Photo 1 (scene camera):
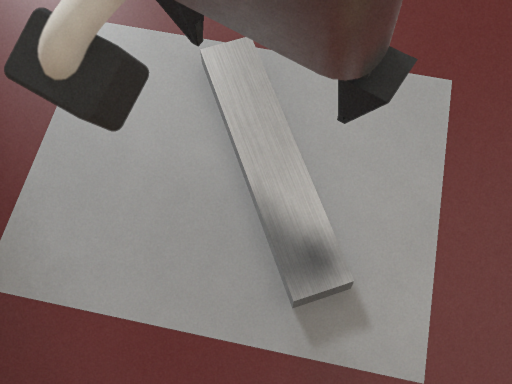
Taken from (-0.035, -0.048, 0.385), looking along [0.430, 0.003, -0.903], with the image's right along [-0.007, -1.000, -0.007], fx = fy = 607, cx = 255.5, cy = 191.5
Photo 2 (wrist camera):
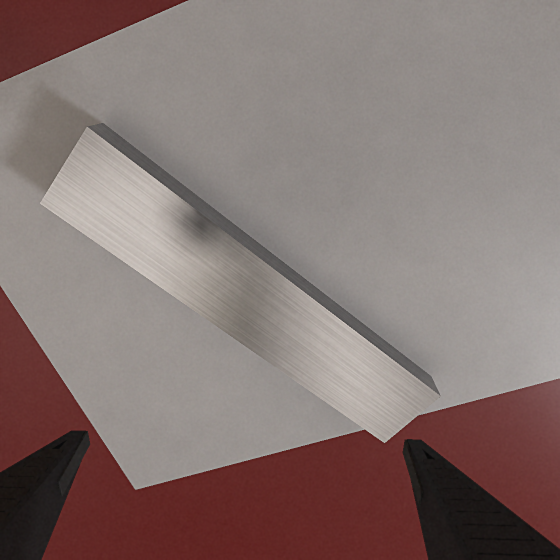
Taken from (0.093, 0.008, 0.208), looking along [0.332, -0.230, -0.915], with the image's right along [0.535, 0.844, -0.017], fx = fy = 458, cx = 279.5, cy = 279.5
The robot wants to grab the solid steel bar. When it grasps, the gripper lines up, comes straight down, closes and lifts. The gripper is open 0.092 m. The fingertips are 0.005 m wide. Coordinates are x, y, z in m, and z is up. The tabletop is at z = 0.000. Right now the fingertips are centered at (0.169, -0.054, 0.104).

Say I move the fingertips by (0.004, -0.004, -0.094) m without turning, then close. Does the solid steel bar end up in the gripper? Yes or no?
No

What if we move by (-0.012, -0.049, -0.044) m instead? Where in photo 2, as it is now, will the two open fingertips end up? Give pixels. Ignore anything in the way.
(21, 387) and (252, 393)

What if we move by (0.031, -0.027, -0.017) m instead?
(108, 490) and (363, 497)
